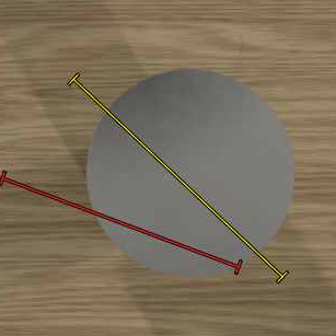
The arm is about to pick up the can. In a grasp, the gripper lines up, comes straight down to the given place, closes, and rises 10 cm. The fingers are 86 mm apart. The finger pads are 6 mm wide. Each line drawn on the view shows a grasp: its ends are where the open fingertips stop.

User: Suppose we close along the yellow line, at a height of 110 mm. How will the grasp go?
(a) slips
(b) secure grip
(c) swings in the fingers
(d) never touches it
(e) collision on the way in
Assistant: b
